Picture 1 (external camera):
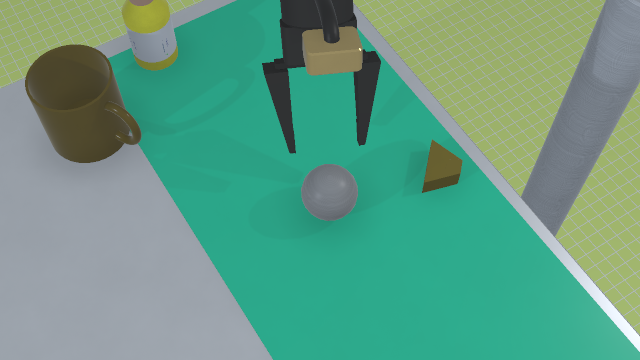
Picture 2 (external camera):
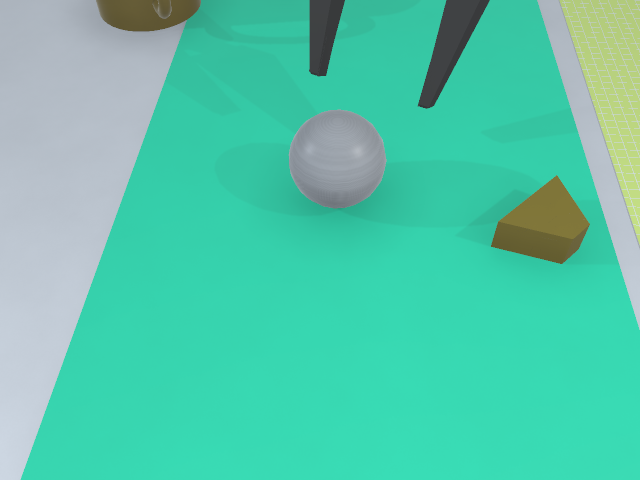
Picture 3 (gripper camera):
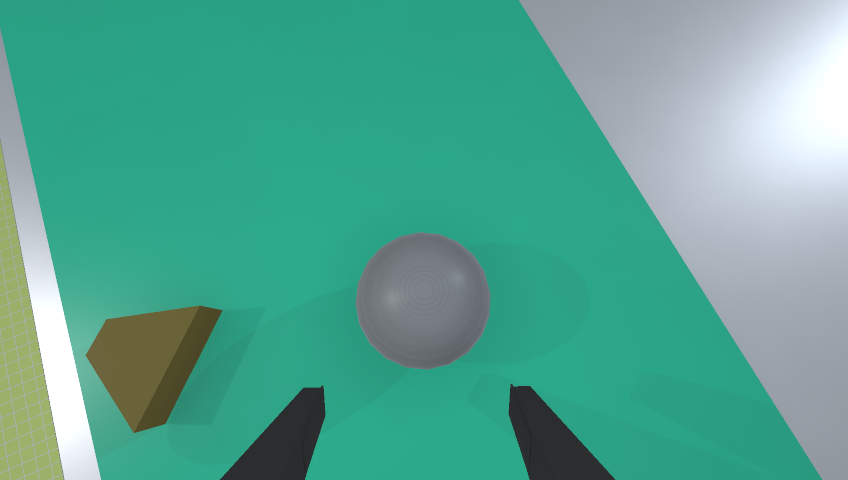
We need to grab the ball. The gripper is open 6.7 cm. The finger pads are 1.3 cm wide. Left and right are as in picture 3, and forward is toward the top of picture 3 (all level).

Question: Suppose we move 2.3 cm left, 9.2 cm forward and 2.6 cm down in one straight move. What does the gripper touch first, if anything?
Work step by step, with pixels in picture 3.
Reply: Path of the gripper's tip: (417, 399) to (370, 190)
Height above the table: 5.6 cm to 3.0 cm
After 3.4 cm, a finger hits the ball at (481, 311).
Answer: The ball
